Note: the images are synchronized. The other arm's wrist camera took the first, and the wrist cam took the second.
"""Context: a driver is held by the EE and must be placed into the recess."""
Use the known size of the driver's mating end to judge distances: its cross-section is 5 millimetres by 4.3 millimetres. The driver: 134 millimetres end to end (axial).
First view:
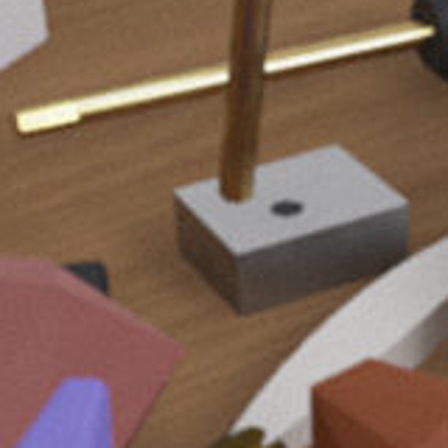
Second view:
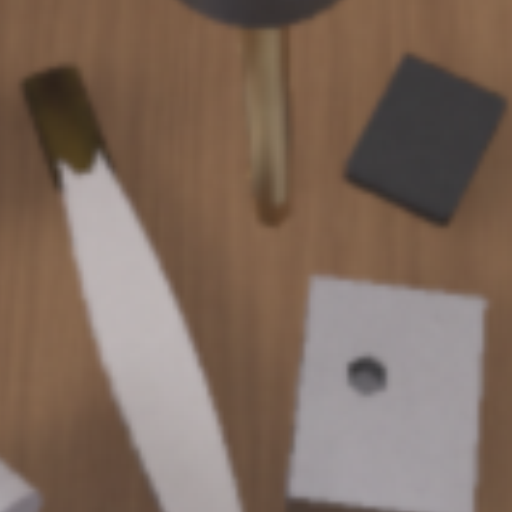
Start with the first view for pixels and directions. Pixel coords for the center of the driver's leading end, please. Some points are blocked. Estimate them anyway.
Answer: (235, 197)
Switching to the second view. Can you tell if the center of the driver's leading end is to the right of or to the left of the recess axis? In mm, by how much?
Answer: left, 16.2 mm
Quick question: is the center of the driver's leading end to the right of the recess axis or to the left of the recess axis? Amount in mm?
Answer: left, 16.2 mm
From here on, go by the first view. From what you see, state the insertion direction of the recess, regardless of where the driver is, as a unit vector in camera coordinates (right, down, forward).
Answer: [0.03, 0.85, 0.53]
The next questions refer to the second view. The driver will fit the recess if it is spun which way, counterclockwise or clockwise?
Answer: clockwise
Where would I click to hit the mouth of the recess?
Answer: (367, 375)
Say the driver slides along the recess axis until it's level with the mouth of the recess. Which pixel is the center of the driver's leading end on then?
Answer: (266, 252)
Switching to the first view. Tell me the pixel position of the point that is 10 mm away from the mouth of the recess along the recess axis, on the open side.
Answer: (283, 149)
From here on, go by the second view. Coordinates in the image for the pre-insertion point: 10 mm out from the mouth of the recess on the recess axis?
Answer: (375, 348)
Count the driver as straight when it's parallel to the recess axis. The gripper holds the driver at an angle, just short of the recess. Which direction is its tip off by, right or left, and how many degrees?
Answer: Right, 3 degrees
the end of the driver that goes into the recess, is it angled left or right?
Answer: right
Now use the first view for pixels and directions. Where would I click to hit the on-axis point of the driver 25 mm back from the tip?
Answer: (250, 28)
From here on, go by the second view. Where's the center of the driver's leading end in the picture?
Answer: (272, 210)
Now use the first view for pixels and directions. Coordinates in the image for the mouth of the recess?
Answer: (286, 208)
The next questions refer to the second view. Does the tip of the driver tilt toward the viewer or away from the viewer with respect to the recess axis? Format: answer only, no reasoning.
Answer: away
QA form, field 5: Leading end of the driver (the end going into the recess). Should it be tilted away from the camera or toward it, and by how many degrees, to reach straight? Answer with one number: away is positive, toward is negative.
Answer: -8°
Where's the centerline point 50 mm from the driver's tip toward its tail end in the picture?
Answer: (265, 60)
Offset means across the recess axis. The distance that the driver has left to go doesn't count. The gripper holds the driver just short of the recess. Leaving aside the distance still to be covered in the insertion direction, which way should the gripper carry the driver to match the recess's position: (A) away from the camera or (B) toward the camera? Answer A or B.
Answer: B
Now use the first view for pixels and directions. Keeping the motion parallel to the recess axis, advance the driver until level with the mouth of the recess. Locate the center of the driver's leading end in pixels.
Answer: (240, 278)
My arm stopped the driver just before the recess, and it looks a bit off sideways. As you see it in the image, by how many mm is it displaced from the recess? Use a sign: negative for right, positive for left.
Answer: +7.3 mm
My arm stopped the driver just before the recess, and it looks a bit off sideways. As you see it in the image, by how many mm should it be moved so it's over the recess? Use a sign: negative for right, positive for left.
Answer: -7.3 mm
